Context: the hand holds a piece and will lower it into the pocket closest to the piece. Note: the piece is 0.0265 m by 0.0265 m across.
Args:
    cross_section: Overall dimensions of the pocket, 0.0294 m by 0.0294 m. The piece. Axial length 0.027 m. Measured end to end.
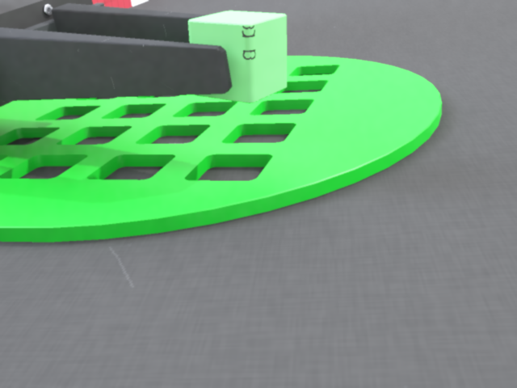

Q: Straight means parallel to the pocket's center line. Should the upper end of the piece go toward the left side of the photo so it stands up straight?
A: Yes

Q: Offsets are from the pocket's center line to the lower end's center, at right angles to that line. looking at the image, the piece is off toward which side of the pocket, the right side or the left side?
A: the right side

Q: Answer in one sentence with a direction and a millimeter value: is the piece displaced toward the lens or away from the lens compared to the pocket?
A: It is displaced 3 mm toward the lens.

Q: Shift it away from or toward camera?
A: Away

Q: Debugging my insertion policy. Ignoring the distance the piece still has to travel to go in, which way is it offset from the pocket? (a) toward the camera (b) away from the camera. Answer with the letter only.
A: a

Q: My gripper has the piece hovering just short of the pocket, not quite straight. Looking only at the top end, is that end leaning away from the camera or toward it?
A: Toward the camera.

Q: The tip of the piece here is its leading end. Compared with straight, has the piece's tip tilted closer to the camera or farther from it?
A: Farther from the camera.

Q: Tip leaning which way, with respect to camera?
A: Away from the camera.
